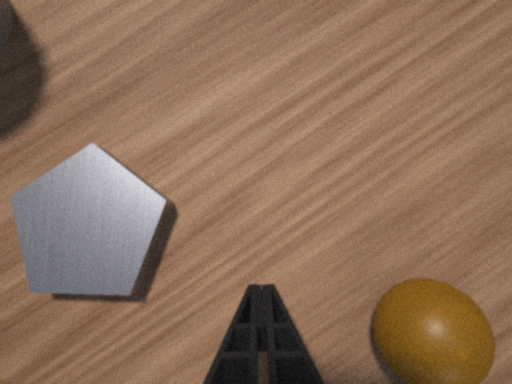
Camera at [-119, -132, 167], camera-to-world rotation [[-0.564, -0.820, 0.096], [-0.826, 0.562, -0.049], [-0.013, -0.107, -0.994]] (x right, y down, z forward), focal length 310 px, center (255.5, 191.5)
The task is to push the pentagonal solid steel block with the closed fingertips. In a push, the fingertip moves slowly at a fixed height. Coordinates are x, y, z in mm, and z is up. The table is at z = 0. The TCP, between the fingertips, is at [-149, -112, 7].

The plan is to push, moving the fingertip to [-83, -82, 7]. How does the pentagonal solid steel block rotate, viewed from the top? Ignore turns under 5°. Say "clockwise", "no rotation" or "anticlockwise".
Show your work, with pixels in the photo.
The push goes from [261, 296] to [141, 223].
In the photo, it goes mostly left.
The center of mass is at [93, 224].
The push's line passes above the center of mass.
Pushing left, above the center of mass, turns it counterclockwise.
Answer: anticlockwise

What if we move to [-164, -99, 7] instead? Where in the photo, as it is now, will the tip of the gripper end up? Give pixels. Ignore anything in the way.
[256, 338]

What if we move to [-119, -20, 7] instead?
[74, 351]

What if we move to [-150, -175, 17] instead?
[371, 227]
